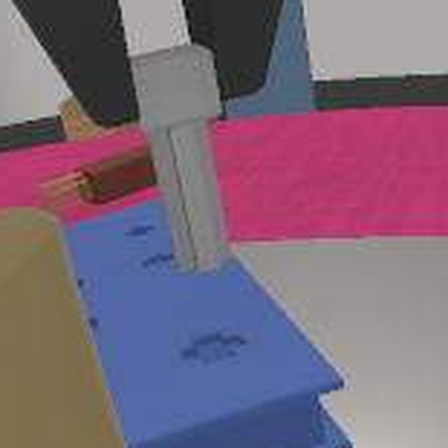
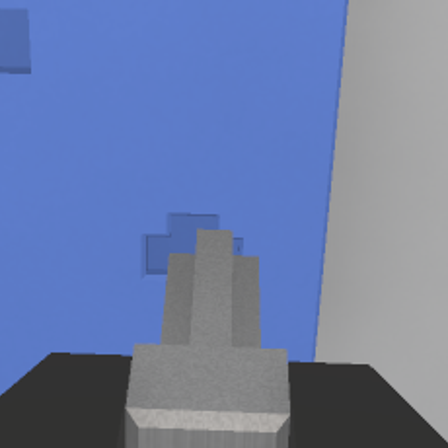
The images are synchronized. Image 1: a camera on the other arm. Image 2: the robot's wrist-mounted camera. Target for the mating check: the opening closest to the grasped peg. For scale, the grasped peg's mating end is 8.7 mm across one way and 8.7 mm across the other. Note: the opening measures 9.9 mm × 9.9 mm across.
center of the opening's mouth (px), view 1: (213, 346)
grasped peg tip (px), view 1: (204, 264)
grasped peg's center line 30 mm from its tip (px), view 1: (168, 87)
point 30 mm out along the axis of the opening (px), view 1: (176, 173)
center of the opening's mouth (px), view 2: (191, 259)
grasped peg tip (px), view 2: (213, 268)
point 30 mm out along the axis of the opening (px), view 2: (180, 421)
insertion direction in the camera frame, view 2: [0.03, -0.59, 0.81]
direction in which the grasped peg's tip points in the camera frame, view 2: [0.03, -0.56, 0.83]
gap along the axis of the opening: 12.1 mm
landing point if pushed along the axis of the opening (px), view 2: (215, 212)
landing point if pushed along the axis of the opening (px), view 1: (218, 329)
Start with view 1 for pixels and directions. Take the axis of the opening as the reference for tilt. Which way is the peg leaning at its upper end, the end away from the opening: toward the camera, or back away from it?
Back away from it
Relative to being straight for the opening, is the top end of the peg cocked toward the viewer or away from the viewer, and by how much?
Away from the viewer, 2°
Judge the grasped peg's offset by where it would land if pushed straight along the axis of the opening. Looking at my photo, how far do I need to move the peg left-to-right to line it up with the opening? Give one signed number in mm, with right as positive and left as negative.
-1.4 mm
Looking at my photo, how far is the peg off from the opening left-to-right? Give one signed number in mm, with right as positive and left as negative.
+1.4 mm
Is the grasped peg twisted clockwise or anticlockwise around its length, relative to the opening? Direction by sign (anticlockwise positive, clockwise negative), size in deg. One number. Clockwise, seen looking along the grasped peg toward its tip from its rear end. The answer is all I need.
0
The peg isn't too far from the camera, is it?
Yes, it is.
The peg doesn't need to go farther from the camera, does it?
No, it doesn't.
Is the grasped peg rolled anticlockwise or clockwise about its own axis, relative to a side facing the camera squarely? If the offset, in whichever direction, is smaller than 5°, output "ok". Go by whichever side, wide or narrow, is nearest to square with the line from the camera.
anticlockwise
